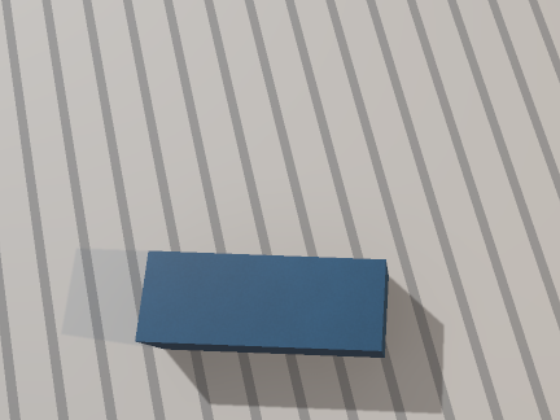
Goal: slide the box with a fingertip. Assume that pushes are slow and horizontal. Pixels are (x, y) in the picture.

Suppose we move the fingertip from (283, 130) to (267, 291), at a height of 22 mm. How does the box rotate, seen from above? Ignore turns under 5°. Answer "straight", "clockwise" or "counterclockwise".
straight
